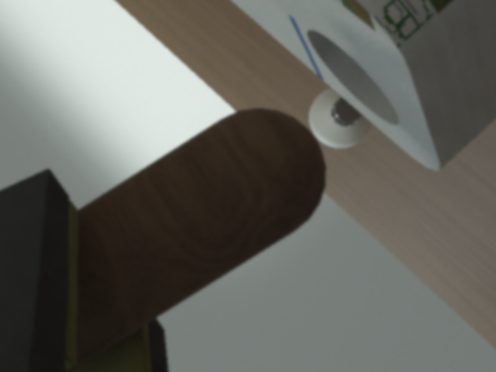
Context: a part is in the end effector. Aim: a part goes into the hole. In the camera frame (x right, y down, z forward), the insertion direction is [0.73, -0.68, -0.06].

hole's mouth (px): (352, 77)
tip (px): (314, 139)
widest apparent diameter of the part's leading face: 27 px
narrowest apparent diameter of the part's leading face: 4 px
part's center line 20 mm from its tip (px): (198, 212)
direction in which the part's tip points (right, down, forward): [0.84, -0.54, -0.07]
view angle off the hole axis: 79.1°

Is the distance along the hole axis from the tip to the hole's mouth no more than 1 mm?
no
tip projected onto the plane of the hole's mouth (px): (375, 83)

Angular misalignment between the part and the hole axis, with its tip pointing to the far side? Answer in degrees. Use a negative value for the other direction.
+0.5

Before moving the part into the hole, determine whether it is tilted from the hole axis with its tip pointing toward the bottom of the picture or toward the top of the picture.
down

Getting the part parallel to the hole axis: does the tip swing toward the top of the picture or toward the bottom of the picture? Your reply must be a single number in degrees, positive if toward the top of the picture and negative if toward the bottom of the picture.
+10.5

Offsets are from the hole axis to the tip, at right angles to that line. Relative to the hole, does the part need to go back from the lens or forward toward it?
Back from the lens, 9.3 mm.
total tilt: 10.5°
